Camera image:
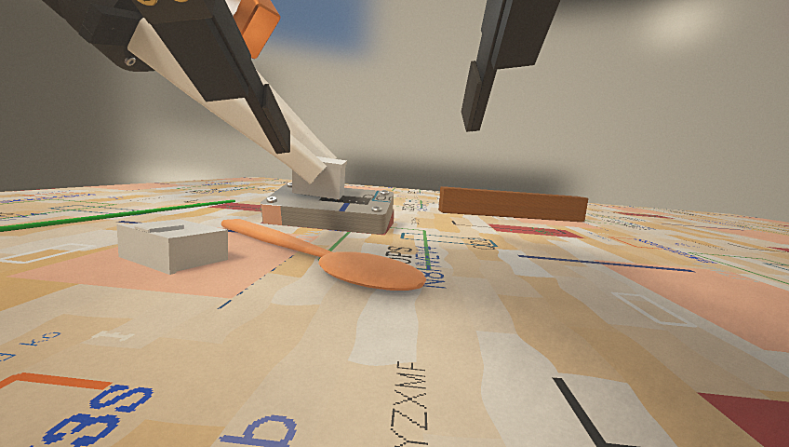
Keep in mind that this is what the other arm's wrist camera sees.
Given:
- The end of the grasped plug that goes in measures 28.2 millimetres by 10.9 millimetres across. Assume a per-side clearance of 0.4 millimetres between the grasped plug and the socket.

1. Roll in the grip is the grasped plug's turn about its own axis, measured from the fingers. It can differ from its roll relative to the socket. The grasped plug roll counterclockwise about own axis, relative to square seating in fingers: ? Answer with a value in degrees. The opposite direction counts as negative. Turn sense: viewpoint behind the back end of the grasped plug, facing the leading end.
0

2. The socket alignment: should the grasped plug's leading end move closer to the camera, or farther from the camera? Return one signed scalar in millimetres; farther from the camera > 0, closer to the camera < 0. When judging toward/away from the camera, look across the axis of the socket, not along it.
-6.8

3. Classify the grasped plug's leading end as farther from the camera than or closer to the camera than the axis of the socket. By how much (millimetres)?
Farther, 6.8 mm

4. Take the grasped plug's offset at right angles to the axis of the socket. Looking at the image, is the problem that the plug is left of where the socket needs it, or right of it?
It's left of it.
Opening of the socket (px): (345, 199)
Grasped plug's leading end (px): (318, 194)
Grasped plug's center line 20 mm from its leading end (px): (319, 160)
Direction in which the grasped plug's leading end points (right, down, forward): [-0.10, 0.92, 0.37]
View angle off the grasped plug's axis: 72°
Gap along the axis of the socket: 1.2 mm
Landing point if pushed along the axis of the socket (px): (318, 195)
